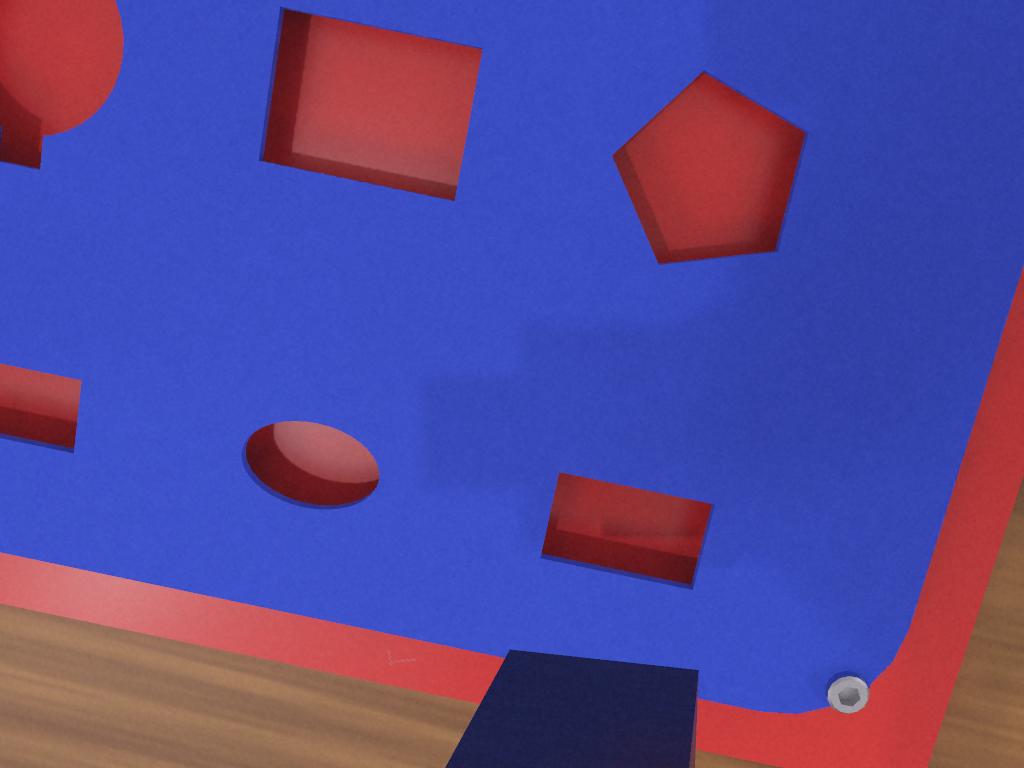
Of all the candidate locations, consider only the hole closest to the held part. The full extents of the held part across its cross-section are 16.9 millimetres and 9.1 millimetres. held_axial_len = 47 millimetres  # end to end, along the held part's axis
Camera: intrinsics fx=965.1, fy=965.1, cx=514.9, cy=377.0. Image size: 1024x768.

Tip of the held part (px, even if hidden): (601, 704)
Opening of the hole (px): (626, 531)
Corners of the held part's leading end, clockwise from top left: (516, 652), (693, 672), (690, 757), (515, 735)
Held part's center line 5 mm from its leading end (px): (593, 732)
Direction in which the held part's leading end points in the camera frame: [0.23, -0.15, 0.96]
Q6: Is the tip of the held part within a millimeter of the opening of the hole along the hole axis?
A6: No
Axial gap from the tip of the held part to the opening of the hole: 32.6 mm
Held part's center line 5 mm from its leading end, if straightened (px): (604, 736)
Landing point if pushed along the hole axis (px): (591, 562)
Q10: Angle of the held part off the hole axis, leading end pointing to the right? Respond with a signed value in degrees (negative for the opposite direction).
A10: 10
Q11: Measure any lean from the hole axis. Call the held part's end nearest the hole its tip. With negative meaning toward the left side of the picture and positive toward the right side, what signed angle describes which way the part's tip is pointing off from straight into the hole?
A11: +10°
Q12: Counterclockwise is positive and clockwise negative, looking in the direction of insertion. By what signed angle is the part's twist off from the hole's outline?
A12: +11°
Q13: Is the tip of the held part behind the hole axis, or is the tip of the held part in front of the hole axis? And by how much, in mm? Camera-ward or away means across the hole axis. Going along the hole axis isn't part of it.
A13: Behind, 3.5 mm
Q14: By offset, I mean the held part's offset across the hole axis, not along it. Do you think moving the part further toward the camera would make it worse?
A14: No
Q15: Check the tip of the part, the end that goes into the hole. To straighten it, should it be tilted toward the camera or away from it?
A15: Toward the camera
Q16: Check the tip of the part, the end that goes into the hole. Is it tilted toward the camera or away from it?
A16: Away from it
